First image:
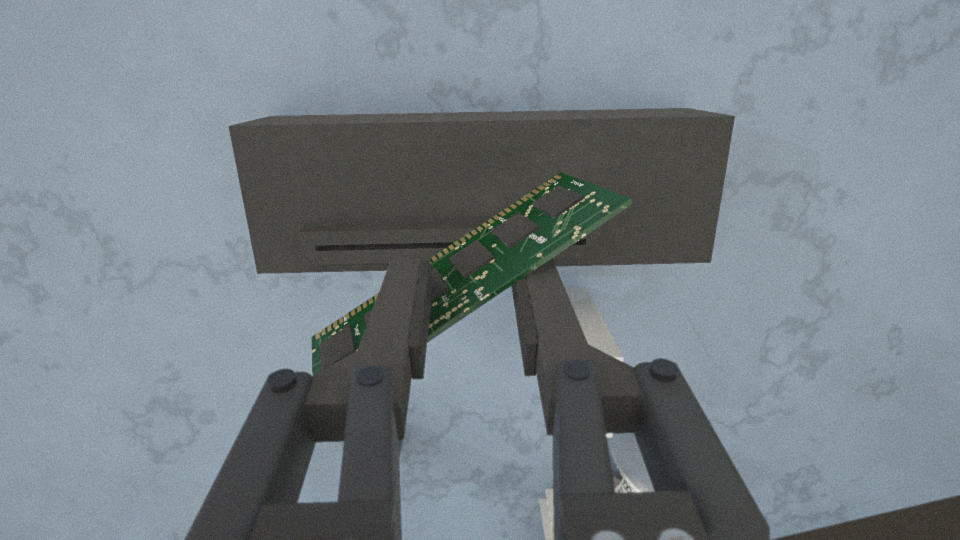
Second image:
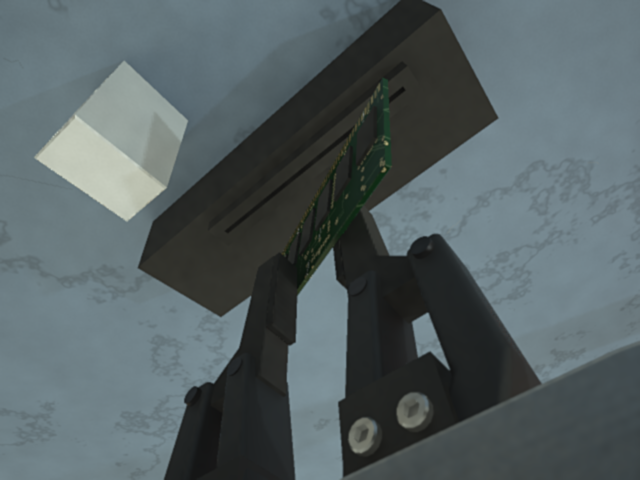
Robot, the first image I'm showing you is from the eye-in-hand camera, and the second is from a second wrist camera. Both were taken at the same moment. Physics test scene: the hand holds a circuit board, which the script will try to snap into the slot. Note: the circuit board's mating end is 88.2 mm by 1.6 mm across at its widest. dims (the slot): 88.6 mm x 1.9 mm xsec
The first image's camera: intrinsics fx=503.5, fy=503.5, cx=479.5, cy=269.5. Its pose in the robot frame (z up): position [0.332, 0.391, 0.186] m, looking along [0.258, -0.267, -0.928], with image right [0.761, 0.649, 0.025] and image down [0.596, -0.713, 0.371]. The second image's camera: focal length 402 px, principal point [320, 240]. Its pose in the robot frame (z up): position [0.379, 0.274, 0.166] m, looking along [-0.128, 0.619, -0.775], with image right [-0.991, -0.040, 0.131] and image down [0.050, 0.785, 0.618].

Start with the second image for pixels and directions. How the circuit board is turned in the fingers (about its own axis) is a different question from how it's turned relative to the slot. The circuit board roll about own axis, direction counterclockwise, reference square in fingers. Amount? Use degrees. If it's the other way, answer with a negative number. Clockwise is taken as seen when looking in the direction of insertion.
28
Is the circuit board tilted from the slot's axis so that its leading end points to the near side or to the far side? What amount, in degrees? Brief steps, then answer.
Leading end at [322, 186]
30 mm back along its center line: [313, 253]
If it were straight, that would be at [336, 239]
The difference has a component of 10.7 px to the far side
At about 2.56 px/mm, that's 10.7 / 2.56 = 4.2 mm
Its back end leans asin(4.2 / 30) = 8° that way, so its leading end points to the near side
Answer: Near side, 8 degrees
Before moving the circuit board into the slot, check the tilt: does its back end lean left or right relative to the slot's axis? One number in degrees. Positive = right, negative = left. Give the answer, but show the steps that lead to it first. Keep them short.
Leading end at [322, 186]
30 mm back along its center line: [313, 253]
If it were straight, that would be at [336, 239]
The difference has a component of 24.9 px left
At about 3.35 px/mm, that's 24.9 / 3.35 = 7.4 mm
Its back end leans asin(7.4 / 30) = 14° that way, so its leading end points right
Answer: -14
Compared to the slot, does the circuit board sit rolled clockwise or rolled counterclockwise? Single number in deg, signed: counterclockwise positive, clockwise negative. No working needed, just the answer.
28
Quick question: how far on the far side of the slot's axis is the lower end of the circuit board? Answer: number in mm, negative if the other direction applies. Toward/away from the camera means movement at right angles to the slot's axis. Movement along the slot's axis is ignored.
0.8
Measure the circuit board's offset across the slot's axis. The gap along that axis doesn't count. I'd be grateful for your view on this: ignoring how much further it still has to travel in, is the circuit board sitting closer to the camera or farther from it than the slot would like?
farther
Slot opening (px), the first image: [451, 245]
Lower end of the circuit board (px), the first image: [439, 254]
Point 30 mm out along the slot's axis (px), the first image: [448, 281]
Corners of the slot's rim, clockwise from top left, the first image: [320, 245], [580, 239], [580, 244], [321, 251]
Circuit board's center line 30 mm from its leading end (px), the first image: [469, 292]
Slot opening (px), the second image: [307, 166]
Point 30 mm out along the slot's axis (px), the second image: [317, 211]
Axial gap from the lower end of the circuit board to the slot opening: 15.2 mm
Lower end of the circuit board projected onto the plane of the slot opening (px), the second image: [316, 166]
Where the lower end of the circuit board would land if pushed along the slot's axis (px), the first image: [442, 238]
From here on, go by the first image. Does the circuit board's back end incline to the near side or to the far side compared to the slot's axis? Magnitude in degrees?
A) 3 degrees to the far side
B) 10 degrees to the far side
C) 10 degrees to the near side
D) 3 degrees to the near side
D
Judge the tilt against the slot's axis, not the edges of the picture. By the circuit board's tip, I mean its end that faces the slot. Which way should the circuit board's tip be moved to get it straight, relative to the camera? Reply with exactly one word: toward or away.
toward
